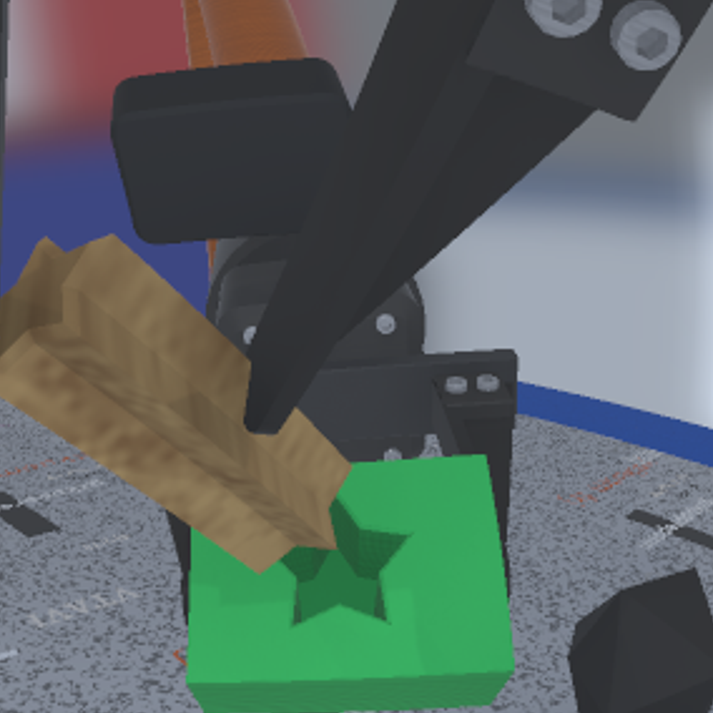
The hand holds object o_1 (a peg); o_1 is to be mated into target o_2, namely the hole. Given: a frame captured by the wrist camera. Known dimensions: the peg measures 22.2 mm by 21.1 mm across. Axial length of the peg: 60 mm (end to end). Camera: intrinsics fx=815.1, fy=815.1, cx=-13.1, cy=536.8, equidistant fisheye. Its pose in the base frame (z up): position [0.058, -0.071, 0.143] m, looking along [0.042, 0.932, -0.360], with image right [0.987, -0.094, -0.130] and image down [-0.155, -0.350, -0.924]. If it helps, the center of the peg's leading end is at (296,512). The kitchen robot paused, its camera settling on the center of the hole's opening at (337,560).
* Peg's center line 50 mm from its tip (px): (88,339)
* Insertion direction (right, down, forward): [0.38, 0.43, 0.82]
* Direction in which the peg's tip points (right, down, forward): [0.74, 0.39, 0.55]
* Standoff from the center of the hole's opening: 1.1 cm
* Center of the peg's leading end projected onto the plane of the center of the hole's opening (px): (300,542)
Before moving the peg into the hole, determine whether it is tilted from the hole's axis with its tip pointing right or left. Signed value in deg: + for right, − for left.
25
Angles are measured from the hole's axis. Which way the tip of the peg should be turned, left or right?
It should be turned to the left.
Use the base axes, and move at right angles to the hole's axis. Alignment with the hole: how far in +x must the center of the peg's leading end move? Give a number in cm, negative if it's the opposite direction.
0.4
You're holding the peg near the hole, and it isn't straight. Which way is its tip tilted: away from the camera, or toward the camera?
toward
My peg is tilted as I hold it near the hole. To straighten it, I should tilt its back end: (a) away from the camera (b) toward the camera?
b
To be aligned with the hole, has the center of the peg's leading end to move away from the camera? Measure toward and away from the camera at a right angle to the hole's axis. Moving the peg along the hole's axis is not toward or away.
No
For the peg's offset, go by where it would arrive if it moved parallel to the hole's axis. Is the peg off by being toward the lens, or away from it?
Away from the lens, 4 mm.
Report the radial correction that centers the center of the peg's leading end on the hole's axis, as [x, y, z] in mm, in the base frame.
[4.5, -5.2, -2.0]
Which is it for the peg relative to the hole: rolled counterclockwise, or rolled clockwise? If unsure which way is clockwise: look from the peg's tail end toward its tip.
Counterclockwise
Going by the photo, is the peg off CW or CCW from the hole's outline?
It's off 3° CCW.
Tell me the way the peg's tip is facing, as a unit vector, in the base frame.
[0.69, 0.31, -0.66]
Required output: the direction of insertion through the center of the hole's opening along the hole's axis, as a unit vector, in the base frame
[0.35, 0.58, -0.74]
